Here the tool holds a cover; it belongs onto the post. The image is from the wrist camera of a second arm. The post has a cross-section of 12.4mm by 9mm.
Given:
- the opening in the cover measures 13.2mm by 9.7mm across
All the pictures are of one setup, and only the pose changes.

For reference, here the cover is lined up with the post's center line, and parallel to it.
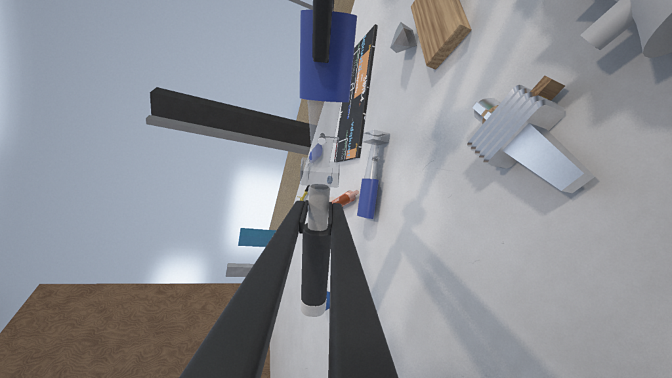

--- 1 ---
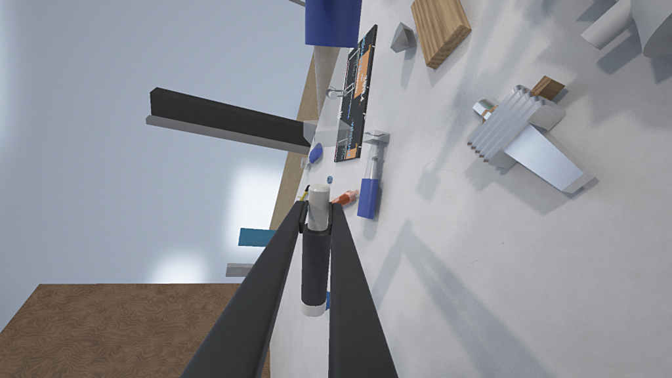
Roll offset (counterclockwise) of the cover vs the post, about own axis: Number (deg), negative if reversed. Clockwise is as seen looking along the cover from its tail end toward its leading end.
25

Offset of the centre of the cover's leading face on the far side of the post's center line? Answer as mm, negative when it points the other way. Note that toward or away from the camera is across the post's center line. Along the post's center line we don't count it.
-0.1

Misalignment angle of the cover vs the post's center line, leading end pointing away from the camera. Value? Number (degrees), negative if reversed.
6

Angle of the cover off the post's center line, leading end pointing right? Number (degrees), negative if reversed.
0

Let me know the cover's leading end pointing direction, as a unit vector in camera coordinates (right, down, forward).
[-0.07, 0.85, 0.53]
